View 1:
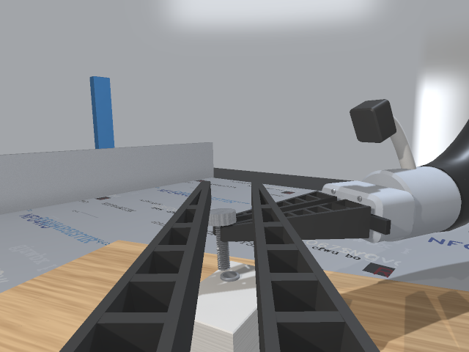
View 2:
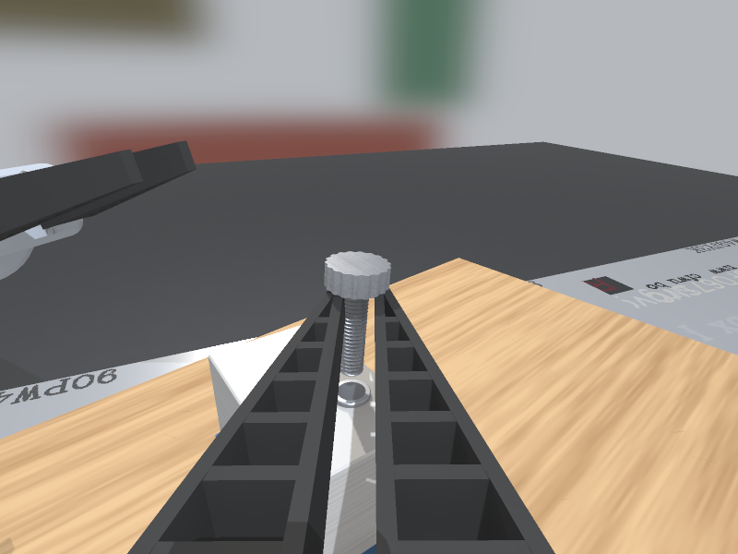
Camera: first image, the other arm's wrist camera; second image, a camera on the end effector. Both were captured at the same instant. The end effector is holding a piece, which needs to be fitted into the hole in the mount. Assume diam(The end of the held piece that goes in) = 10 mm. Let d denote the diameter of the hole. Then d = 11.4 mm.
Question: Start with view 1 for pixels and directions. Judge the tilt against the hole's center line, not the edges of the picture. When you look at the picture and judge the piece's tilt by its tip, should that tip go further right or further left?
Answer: The tip should go further left.
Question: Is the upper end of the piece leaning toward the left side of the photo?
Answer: Yes
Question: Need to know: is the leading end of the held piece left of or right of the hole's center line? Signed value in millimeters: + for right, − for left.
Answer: -4.5
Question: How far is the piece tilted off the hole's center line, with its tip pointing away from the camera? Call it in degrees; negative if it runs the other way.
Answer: -3.0
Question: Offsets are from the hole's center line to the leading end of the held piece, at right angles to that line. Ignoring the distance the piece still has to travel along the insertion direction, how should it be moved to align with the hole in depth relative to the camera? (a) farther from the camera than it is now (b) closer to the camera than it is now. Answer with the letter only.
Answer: a
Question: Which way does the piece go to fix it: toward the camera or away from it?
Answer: Away from the camera, 2.2 mm.
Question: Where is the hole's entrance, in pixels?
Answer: [229, 274]
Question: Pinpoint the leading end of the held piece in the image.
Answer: [224, 268]
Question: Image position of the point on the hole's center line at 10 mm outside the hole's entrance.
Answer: [229, 263]
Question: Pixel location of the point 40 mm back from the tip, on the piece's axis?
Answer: [220, 218]
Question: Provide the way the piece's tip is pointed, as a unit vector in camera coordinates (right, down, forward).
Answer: [0.06, 0.99, 0.10]
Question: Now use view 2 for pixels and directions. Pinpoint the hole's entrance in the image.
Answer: [351, 390]
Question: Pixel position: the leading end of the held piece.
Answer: [351, 369]
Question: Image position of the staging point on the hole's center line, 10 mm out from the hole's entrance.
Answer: [351, 370]
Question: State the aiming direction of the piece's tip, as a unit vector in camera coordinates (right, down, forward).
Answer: [-0.07, 0.92, 0.39]
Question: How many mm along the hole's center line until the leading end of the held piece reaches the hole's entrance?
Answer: 6.6 mm
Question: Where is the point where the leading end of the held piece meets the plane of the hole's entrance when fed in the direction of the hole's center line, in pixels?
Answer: [351, 383]
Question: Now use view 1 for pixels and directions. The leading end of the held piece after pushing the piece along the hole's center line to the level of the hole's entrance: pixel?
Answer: [224, 276]
